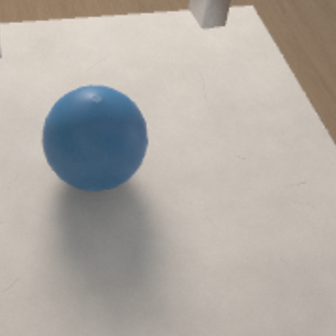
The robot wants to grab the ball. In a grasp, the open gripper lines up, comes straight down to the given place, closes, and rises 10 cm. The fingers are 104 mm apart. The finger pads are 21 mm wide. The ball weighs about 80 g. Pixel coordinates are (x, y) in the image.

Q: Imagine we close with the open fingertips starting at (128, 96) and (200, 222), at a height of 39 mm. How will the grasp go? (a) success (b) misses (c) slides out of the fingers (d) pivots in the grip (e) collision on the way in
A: e
